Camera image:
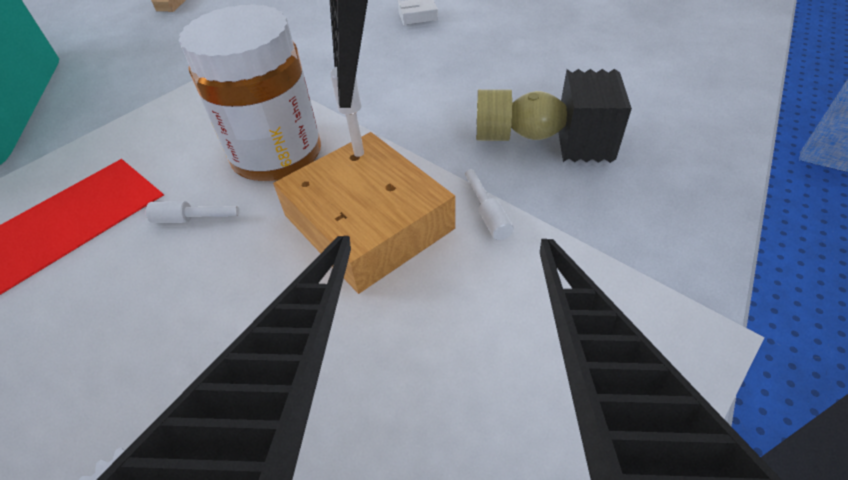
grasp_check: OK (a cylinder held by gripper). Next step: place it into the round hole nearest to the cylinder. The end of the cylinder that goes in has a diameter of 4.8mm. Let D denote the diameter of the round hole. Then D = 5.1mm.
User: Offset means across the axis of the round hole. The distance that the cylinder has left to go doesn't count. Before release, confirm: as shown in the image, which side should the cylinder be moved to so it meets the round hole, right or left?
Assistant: Left

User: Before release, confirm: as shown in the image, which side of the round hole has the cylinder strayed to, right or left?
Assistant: Right

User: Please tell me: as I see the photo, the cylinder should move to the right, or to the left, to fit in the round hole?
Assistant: To the left
